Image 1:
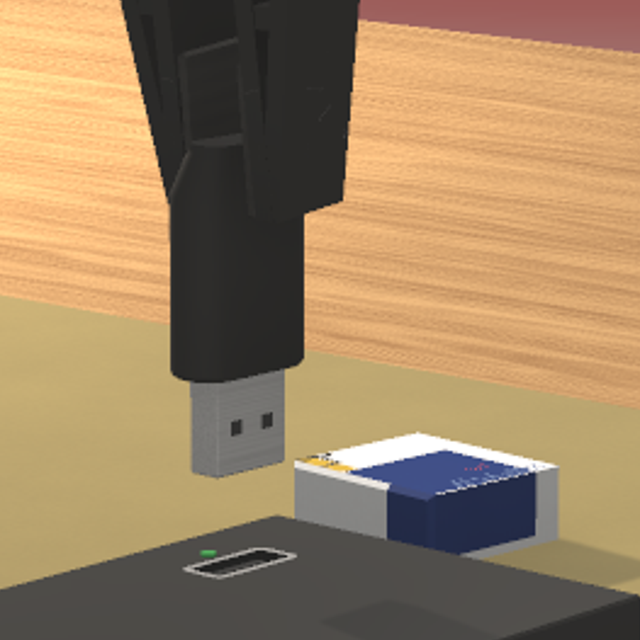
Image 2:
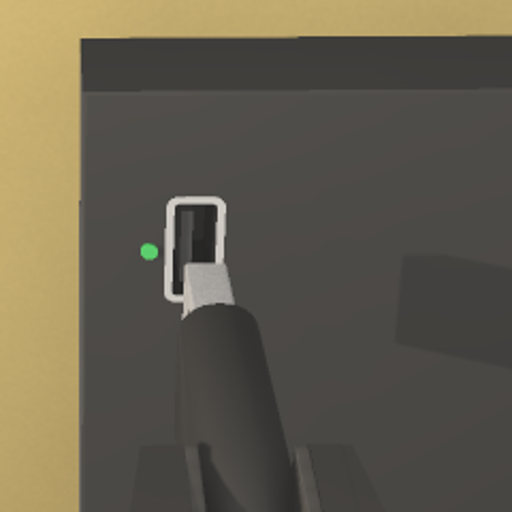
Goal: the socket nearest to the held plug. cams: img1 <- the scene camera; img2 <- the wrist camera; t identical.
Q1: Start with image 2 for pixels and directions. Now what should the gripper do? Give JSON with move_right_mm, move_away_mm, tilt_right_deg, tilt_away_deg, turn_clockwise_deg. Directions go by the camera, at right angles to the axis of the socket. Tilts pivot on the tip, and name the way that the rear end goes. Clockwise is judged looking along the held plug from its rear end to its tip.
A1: {"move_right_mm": 0.2, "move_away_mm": 0.0, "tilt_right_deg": 0, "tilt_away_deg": 0, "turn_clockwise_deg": 0}
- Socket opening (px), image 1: (240, 562)
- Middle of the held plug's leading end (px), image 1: (238, 467)
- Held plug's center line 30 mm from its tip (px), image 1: (237, 221)
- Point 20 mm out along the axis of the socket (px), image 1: (238, 401)
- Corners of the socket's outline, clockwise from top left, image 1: (189, 569), (260, 549), (290, 556), (219, 576)
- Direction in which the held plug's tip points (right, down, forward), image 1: [-0.02, 0.97, 0.25]
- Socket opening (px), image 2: (194, 250)
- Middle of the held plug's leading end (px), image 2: (203, 309)
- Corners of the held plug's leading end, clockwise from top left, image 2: (184, 262), (226, 262), (221, 355), (181, 355)
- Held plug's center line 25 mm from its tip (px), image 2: (231, 466)
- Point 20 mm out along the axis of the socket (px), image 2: (213, 355)
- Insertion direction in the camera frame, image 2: [0.00, -0.38, 0.92]
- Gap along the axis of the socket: 12 mm
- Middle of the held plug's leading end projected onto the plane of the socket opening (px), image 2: (193, 250)
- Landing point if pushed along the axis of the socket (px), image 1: (239, 562)
